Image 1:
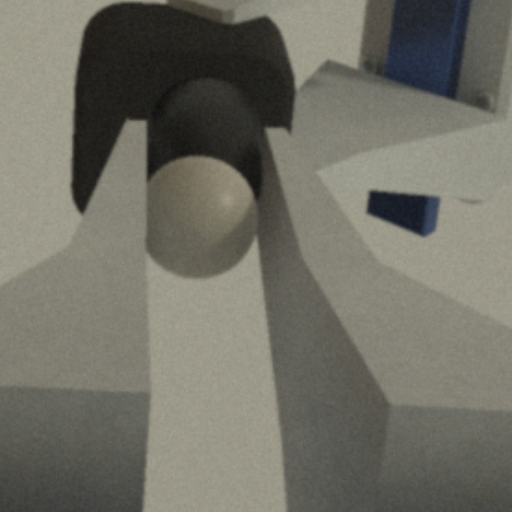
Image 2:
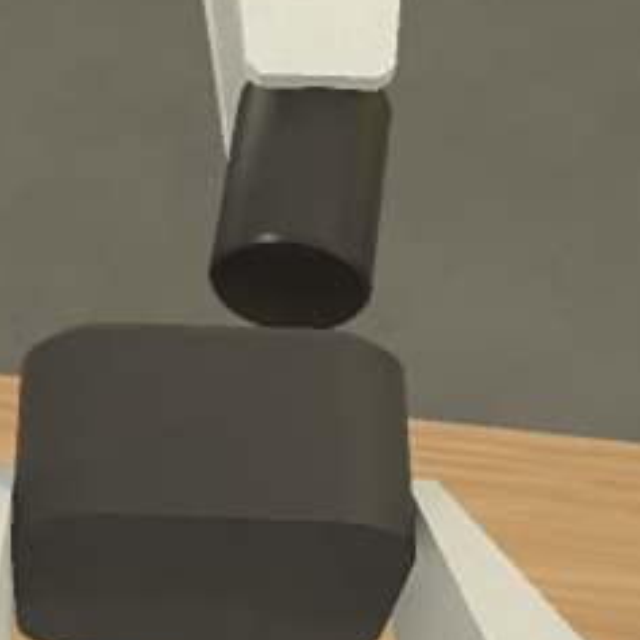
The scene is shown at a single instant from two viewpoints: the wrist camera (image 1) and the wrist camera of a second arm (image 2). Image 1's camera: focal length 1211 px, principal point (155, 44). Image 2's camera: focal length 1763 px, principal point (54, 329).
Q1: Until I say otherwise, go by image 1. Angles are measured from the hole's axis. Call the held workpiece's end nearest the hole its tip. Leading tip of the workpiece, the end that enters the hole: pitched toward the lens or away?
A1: Away

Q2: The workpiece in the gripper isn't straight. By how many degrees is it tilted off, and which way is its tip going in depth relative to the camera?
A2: 9°, tip away from the camera

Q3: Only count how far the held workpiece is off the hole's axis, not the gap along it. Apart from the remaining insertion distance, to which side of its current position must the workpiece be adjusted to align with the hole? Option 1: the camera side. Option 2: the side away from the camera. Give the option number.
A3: 2

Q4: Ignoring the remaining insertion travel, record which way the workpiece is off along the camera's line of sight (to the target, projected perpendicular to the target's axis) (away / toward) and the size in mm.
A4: Toward, 4 mm

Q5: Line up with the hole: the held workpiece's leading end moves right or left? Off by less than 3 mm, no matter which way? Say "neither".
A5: neither

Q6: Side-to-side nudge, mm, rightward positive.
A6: -1 mm

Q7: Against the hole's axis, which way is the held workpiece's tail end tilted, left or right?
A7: left

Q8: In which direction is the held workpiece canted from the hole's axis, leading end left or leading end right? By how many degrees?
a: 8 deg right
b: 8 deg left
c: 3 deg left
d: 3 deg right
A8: d

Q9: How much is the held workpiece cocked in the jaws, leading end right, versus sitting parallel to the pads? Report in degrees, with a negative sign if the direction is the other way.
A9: 4
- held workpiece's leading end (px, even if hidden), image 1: (206, 129)
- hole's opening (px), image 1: (201, 124)
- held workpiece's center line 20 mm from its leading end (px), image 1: (202, 170)
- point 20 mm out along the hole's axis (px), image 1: (207, 183)
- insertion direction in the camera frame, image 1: [0.00, -0.34, 0.94]
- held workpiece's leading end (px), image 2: (288, 288)
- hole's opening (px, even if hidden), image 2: (244, 394)
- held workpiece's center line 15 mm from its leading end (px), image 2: (306, 166)
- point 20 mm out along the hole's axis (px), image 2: (242, 210)
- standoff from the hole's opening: 11 mm
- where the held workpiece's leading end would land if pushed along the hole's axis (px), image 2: (291, 396)
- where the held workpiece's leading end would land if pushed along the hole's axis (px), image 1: (203, 99)
